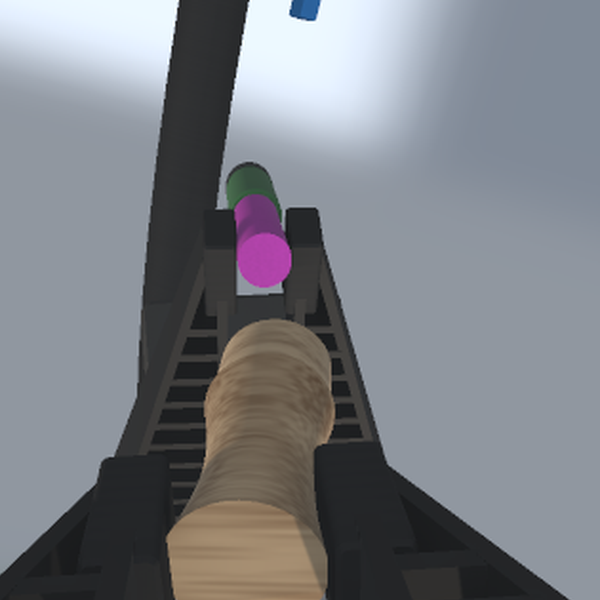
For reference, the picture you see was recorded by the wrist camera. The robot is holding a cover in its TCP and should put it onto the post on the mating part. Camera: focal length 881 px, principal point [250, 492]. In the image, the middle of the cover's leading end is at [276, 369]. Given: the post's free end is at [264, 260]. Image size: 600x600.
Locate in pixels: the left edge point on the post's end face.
[237, 261]
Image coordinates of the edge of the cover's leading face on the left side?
[221, 367]
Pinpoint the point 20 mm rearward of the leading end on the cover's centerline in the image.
[264, 445]
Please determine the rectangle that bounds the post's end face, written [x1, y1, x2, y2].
[237, 233, 291, 287]
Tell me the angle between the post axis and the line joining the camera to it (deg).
14
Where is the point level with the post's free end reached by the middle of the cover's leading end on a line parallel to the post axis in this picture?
[256, 258]
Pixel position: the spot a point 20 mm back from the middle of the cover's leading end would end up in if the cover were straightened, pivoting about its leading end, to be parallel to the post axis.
[286, 428]
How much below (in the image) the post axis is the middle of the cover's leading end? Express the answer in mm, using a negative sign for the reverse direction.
-0.5
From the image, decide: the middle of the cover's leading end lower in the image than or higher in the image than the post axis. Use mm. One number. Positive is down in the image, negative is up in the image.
-0.5
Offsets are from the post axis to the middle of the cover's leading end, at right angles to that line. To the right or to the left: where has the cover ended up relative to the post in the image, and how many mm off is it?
To the left, 1.8 mm
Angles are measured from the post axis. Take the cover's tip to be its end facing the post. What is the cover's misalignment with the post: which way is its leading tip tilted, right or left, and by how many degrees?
Right, 8 degrees
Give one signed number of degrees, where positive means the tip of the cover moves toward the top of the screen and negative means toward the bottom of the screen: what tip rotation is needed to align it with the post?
-7
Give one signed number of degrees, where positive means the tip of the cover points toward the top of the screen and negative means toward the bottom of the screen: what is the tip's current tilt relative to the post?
7
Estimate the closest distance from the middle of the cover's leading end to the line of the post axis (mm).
1.8
